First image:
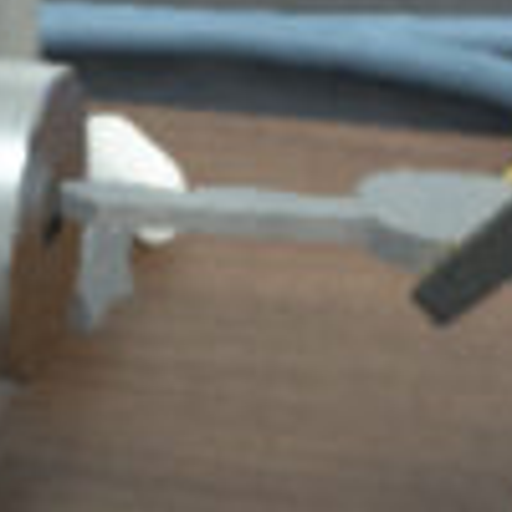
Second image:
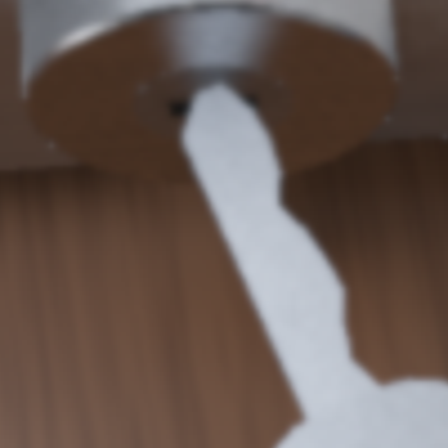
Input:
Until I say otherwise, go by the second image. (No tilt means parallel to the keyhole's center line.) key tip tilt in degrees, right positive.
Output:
-19.1
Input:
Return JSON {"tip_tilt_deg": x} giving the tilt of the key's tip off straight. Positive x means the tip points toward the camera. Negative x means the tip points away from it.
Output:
{"tip_tilt_deg": 1.7}
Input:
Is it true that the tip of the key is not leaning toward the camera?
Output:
No
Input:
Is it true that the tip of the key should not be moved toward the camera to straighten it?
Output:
Yes
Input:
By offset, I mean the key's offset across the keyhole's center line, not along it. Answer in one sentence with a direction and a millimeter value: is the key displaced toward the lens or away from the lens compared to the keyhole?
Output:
It is displaced 2.8 mm toward the lens.
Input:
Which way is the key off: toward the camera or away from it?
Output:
Toward the camera, 2.8 mm.
